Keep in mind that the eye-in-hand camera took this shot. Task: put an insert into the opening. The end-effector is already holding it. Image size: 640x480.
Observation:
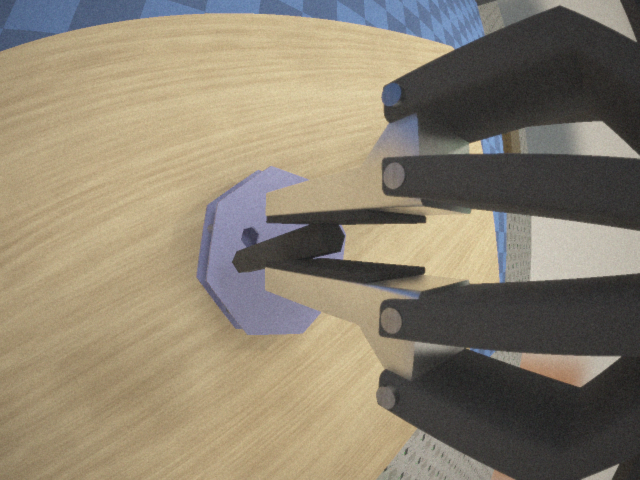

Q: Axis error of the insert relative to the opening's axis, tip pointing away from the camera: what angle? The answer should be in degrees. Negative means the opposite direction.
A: +3

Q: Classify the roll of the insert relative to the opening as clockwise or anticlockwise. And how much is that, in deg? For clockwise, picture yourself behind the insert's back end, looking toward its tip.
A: Clockwise, 13°

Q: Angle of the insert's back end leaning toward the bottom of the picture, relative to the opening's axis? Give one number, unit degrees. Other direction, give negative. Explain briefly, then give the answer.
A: Tip at (242, 261)
50 mm back along its center line: (321, 239)
If it were straight, that would be at (328, 273)
The difference has a component of 33.6 px toward the top of the picture
At about 3.57 px/mm, that's 33.6 / 3.57 = 9.4 mm
Its back end leans asin(9.4 / 50) = 11° that way, so its tip points toward the bottom of the picture
Answer: -11

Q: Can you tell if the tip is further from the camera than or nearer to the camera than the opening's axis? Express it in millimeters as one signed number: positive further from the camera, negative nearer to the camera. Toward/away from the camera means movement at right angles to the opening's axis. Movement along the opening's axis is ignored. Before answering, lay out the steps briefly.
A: Tip at (242, 261), opening at (250, 237)
Gap along the axis ≈ 33.6 mm
Pushed straight in, it lands at (210, 257)
Its miss has a component of 39.0 px nearer to the camera
Scale that way ≈ 1.73 px/mm
Offset = 39.0 / 1.73 = 22.5 mm
Answer: -22.5

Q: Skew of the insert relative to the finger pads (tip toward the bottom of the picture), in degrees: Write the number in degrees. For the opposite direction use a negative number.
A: +12

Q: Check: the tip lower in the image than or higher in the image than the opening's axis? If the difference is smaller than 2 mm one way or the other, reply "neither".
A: Lower
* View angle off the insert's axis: 27°
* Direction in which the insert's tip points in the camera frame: [-0.63, 0.18, 0.75]
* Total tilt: 11°
